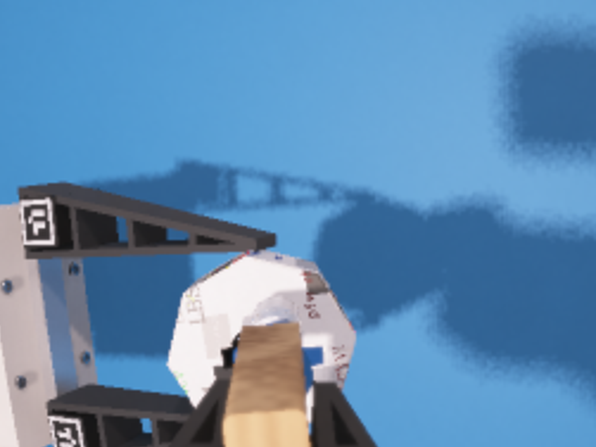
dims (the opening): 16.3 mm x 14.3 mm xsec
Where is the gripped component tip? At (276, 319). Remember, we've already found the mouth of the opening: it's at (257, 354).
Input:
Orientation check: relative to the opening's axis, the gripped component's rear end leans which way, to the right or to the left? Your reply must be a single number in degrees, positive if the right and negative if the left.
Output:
0
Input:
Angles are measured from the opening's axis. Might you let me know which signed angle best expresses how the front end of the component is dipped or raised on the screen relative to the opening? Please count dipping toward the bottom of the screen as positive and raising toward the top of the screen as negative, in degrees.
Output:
-4°
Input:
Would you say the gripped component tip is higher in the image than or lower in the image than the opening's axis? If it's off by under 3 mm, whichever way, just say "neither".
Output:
higher
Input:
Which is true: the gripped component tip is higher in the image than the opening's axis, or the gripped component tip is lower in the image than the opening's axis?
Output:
higher
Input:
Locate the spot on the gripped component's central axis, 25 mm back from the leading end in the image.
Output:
(275, 344)
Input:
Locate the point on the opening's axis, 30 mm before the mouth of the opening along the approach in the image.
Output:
(252, 381)
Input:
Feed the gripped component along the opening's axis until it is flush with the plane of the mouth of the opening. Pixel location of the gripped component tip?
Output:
(276, 315)
